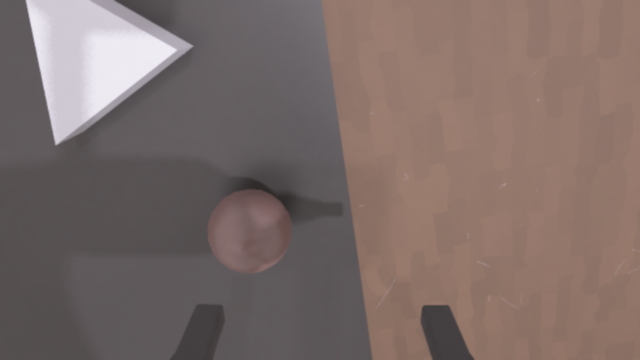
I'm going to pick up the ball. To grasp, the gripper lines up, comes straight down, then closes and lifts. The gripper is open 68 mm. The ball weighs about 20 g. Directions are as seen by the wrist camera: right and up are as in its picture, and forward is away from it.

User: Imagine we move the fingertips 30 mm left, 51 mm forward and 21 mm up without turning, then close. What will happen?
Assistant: It's held firmly, and lifts cleanly.

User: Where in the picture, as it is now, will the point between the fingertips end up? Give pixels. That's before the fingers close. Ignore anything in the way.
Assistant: [259, 232]

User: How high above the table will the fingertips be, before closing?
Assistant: 23 mm
